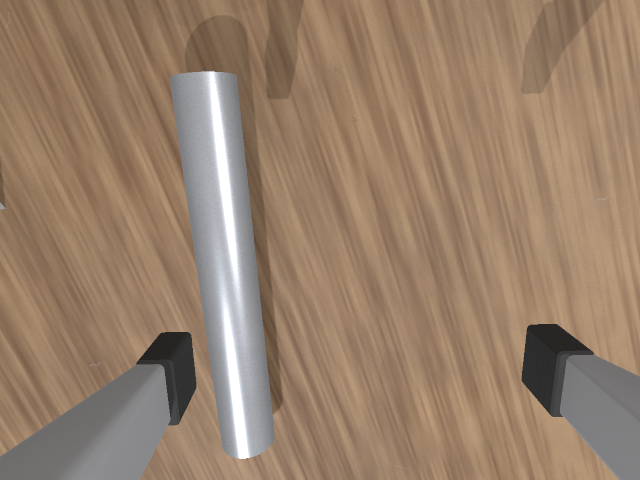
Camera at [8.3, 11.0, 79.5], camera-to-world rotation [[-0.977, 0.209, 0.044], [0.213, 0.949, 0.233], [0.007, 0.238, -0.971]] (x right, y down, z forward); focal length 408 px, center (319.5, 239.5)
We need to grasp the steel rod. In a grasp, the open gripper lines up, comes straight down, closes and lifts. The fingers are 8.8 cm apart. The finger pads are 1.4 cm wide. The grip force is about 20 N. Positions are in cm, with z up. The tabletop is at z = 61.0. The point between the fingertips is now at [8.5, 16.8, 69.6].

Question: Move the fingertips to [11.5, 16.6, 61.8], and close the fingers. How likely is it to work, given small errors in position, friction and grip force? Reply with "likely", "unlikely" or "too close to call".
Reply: likely
